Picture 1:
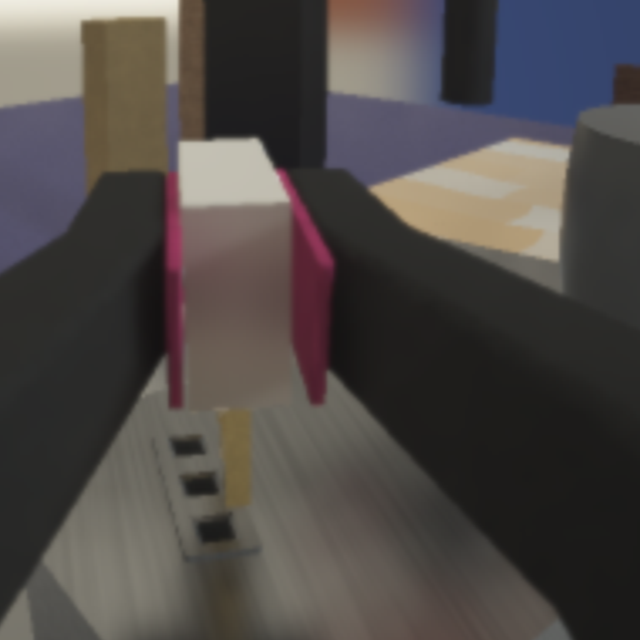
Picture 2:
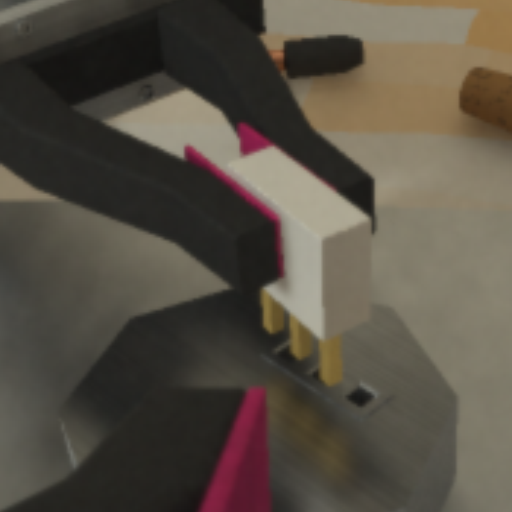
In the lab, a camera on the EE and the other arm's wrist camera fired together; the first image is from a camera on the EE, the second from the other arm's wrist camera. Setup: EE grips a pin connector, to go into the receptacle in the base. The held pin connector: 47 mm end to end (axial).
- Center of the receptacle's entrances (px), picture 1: (201, 483)
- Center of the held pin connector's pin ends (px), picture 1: (232, 454)
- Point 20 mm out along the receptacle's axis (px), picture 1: (202, 380)
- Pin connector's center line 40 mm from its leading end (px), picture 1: (226, 215)
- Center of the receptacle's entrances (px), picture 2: (325, 371)
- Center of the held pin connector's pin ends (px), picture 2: (301, 353)
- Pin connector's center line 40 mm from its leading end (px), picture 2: (296, 216)
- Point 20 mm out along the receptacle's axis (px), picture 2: (320, 309)
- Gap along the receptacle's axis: 7.3 mm
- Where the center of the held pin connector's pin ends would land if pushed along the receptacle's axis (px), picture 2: (303, 375)
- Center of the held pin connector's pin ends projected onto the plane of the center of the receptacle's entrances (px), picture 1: (231, 491)

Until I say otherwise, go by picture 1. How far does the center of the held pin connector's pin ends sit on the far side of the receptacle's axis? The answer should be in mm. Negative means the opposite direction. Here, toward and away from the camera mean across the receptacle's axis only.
-2.0

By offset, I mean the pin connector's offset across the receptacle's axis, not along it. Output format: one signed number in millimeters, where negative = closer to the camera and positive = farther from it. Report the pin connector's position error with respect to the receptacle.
-2.0

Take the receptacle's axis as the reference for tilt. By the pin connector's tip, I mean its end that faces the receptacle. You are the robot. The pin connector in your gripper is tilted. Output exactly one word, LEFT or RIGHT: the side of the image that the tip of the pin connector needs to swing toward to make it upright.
LEFT

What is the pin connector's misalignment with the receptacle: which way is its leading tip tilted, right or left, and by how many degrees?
Right, 2 degrees

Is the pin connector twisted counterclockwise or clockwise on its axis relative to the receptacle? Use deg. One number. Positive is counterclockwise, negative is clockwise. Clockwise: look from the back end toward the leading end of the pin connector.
-9

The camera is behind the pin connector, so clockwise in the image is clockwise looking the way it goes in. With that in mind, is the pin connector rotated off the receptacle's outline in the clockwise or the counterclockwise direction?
It's rotated off in the clockwise direction.
